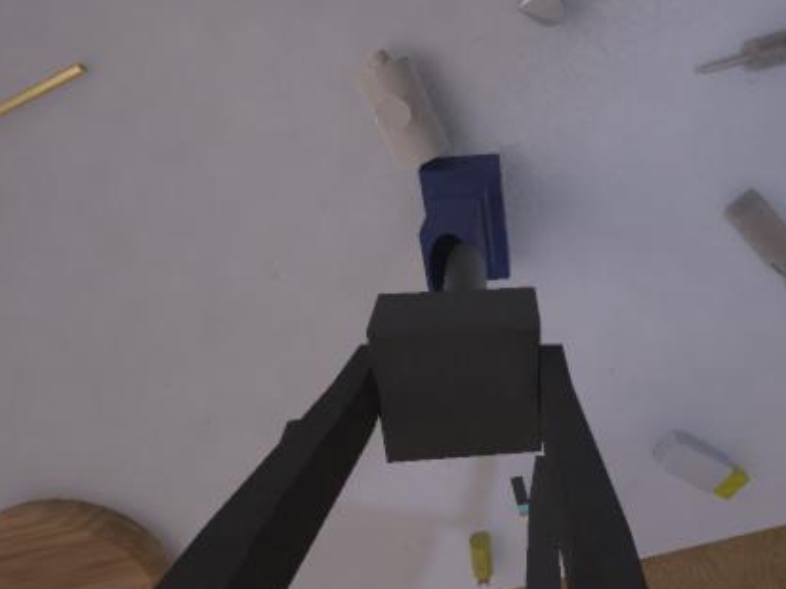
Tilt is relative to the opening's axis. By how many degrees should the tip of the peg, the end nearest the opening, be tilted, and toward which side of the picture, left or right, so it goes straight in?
3° to the right
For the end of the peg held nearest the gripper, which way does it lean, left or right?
right
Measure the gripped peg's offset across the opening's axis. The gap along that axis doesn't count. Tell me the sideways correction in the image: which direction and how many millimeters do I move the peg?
Left, 5.3 mm
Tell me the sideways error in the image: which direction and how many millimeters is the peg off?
Right, 5.3 mm
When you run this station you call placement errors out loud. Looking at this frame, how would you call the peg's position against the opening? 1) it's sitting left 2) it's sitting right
2
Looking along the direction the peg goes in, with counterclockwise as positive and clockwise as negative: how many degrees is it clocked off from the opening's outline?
-4°
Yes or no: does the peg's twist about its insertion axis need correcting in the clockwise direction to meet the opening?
No
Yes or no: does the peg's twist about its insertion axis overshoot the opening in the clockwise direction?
Yes
